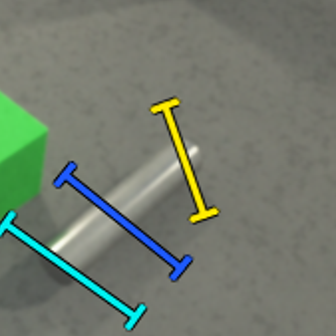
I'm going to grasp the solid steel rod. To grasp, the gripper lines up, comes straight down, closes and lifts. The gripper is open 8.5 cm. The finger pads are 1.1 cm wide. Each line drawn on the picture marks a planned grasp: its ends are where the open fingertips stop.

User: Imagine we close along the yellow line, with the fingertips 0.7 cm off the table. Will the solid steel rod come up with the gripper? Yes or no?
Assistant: No
